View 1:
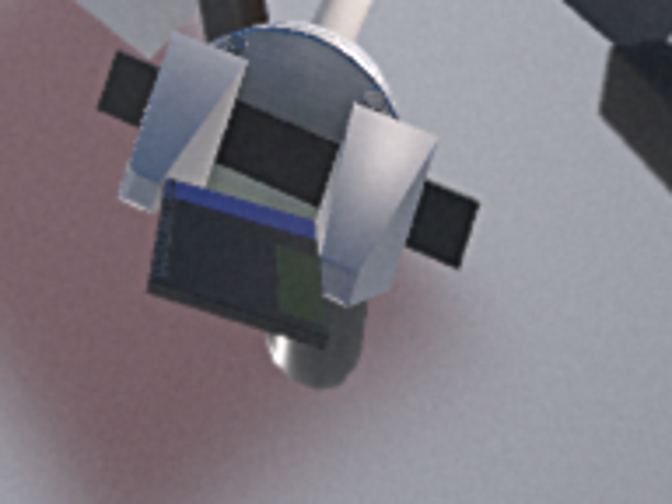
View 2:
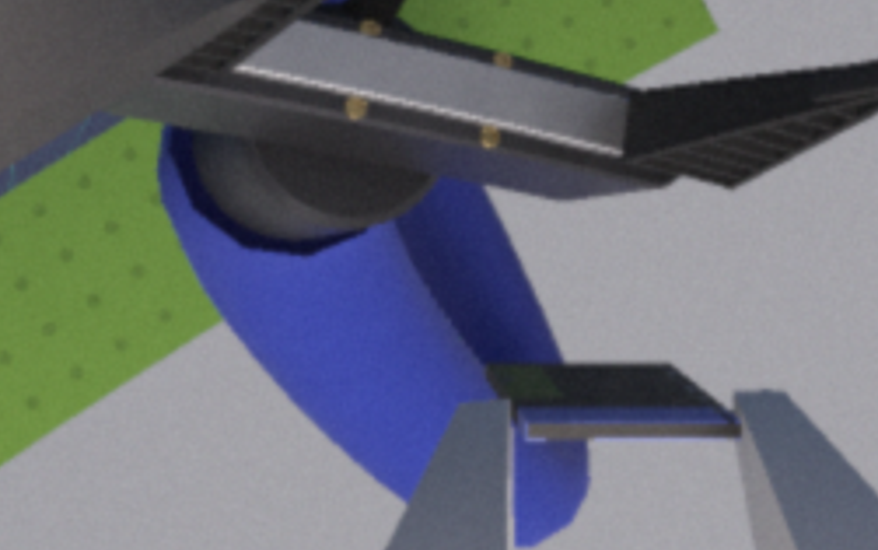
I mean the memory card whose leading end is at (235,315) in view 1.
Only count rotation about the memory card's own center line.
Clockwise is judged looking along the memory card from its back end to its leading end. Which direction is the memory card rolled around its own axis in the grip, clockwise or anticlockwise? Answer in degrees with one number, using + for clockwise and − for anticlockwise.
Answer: +5

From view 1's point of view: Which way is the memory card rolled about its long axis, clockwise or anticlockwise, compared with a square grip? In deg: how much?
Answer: anticlockwise, 5°

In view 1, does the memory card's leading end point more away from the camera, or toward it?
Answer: toward
